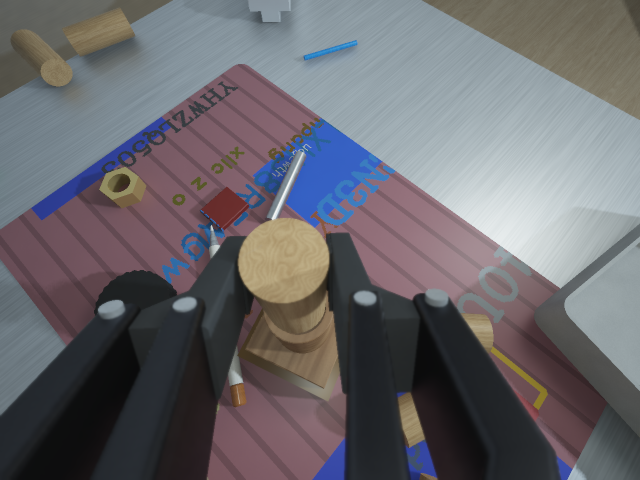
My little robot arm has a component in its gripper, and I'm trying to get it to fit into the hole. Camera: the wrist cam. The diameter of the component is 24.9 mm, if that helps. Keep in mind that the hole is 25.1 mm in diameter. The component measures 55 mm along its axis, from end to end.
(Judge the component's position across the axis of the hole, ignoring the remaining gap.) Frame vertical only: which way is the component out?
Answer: Toward the bottom
